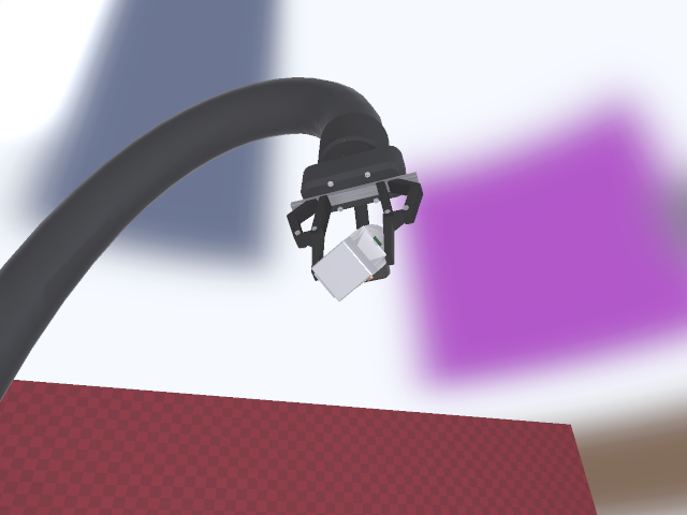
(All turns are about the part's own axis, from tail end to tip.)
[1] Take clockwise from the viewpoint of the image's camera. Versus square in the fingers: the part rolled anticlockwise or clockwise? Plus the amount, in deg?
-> Anticlockwise, 28°

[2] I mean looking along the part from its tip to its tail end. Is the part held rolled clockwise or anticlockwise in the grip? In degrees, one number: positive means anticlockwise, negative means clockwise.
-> 28

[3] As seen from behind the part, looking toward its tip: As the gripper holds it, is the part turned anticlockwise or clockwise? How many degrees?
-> Clockwise, 28°
